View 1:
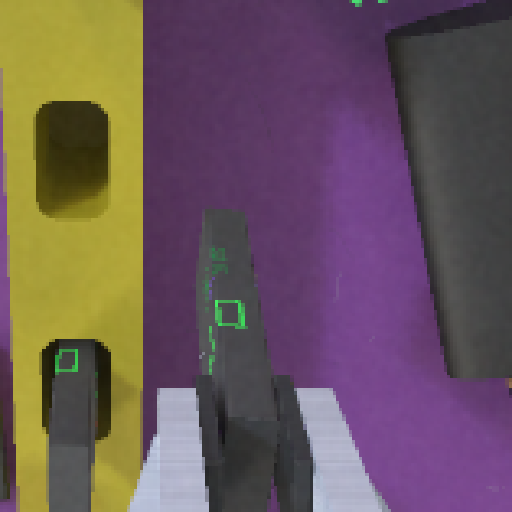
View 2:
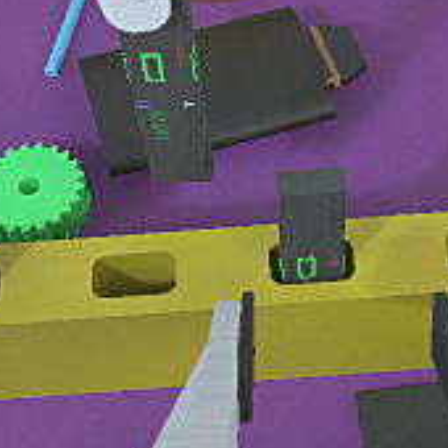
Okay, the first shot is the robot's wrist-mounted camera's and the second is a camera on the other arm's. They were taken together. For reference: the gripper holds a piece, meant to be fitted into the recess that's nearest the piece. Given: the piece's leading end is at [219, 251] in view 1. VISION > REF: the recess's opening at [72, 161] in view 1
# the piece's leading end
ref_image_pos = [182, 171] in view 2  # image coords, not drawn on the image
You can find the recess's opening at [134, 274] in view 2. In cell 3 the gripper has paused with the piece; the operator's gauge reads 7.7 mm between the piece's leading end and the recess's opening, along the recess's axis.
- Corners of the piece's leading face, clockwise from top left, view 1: [204, 206], [245, 210], [233, 294], [194, 290]
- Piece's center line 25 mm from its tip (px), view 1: [227, 314]
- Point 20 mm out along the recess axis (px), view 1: [66, 203]
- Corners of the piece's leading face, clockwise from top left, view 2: [154, 160], [213, 161], [211, 182], [151, 182]
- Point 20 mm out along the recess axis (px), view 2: [121, 228]
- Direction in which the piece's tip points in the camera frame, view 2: [0.04, 0.56, 0.83]
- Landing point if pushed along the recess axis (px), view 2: [186, 189]
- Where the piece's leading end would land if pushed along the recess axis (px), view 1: [217, 233]

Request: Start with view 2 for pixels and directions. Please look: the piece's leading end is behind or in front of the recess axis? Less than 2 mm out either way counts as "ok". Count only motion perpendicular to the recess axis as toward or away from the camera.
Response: Behind

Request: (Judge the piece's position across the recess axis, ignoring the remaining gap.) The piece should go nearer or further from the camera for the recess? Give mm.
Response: Nearer, 22 mm.

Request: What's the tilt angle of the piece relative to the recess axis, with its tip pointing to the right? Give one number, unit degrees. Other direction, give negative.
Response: 0

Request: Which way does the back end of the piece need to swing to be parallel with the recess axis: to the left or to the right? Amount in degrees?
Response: 0°

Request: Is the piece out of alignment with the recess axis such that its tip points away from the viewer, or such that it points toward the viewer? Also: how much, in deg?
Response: 0°

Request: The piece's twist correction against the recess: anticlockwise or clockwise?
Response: The twist correction is anticlockwise.
